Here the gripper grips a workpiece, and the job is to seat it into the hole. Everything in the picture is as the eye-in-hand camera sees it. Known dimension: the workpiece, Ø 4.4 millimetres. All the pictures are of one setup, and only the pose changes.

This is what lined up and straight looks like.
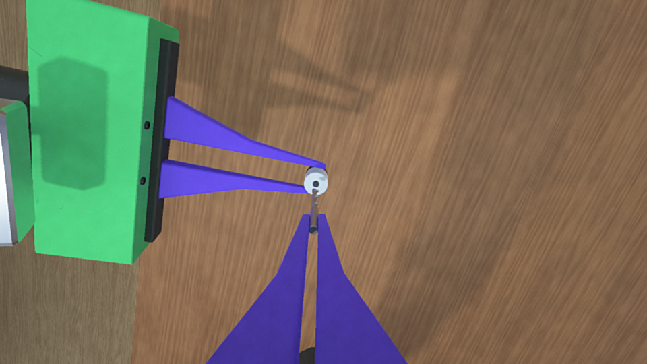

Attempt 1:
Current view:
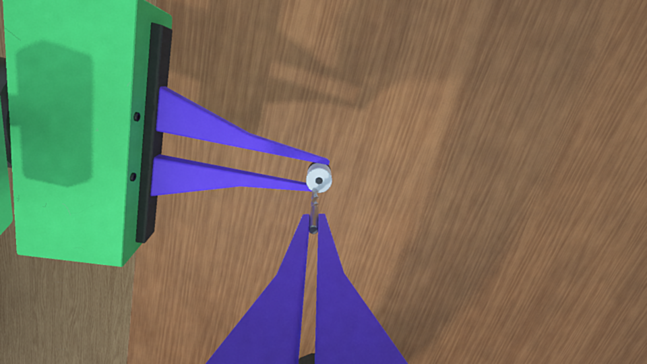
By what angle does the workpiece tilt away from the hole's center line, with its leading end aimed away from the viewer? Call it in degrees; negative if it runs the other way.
0
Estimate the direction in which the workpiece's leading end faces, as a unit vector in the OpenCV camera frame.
[-0.01, -0.29, 0.96]
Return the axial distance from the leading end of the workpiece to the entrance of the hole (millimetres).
1.1

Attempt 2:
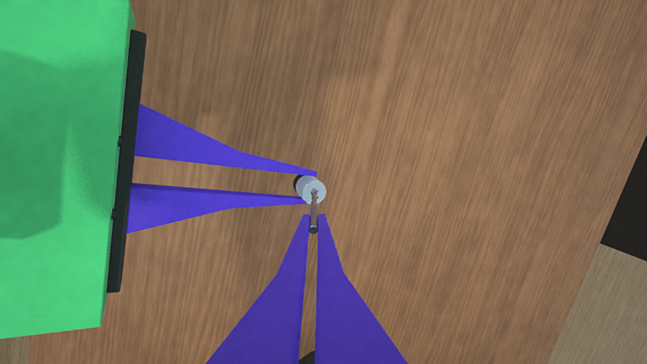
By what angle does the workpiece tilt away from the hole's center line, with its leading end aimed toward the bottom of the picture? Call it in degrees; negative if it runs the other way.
-1
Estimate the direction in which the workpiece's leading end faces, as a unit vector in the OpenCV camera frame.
[-0.01, -0.29, 0.96]
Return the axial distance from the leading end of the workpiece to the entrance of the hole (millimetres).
2.0

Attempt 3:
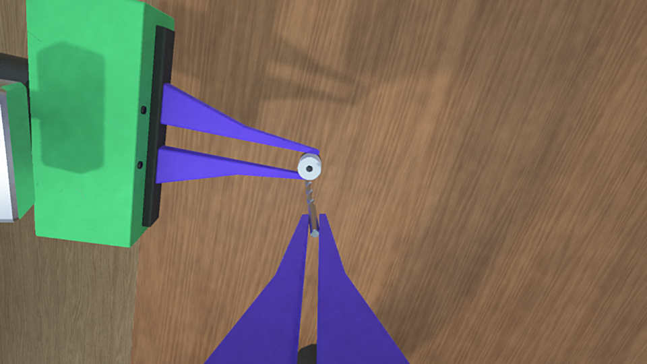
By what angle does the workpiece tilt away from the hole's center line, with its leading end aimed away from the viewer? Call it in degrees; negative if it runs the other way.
-7
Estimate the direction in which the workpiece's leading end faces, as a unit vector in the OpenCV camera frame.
[-0.10, -0.42, 0.90]
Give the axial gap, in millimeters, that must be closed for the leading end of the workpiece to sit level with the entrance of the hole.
Unclear from nearly end-on: roughly 17 to 39 mm. A look from the side would settle it.

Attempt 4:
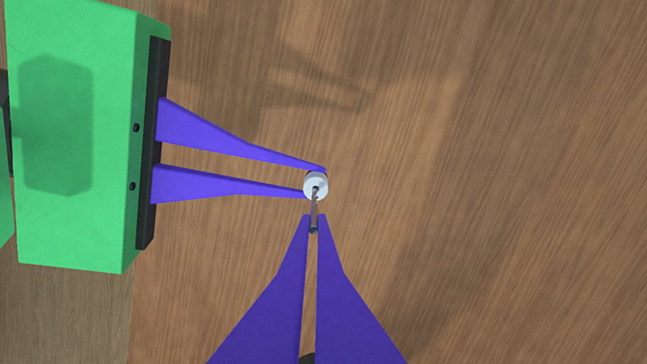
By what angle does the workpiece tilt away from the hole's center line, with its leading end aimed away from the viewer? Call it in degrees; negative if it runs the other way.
0
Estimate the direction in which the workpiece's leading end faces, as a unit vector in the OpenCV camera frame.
[-0.01, -0.29, 0.96]
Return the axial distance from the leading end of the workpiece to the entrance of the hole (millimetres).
2.4

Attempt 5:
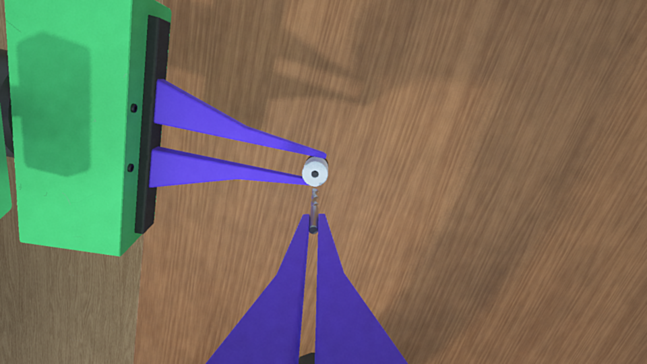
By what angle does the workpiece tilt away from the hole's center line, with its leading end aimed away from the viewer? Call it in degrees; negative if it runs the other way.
0
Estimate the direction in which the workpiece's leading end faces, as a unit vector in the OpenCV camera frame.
[-0.01, -0.29, 0.96]
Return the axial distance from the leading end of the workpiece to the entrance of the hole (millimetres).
1.4
